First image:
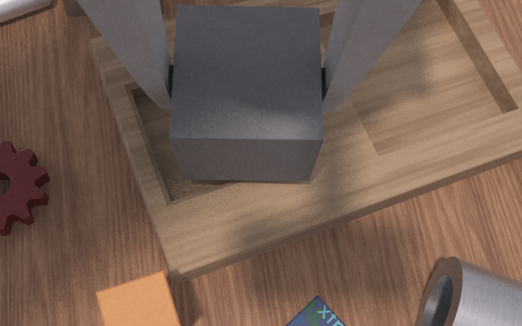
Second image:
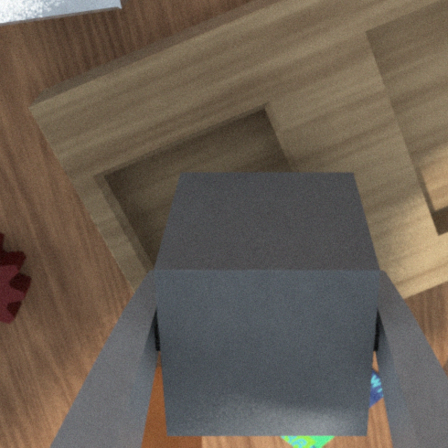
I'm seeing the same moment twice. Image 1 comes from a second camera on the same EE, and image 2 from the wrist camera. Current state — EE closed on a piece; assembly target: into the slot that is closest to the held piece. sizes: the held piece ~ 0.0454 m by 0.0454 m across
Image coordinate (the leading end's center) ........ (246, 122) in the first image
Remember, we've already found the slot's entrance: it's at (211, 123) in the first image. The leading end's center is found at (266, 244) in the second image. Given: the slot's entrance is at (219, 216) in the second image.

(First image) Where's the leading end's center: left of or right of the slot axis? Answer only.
Right
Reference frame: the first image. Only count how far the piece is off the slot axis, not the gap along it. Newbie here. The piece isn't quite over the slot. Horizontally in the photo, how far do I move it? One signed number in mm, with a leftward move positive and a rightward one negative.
+13.3 mm
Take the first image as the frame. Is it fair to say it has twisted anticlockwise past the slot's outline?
No
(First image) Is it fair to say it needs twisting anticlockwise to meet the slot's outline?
Yes
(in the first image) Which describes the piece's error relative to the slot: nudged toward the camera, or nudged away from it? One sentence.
It's nudged toward the camera.
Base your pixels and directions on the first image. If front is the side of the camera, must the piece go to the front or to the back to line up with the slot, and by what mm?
To the back, 2.0 mm.
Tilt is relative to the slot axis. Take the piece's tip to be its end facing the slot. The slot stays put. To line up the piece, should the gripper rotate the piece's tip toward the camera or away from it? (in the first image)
Rotate the tip 4.6° toward the camera.
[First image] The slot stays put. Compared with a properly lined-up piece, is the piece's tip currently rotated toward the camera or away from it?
The tip is rotated 4.6° away from the camera.
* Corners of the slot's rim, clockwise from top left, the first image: (130, 87), (246, 55), (292, 159), (170, 199)
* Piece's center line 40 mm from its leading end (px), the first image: (247, 71)
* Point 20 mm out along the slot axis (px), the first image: (213, 98)
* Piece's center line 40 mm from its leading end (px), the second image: (266, 353)
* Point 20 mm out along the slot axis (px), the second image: (221, 254)
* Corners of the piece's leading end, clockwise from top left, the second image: (180, 172), (353, 172), (345, 311), (188, 311)
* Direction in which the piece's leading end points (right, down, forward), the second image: [0.00, -0.36, 0.93]
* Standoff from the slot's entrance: 10.4 mm
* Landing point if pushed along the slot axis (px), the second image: (263, 226)
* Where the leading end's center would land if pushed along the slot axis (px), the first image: (243, 134)
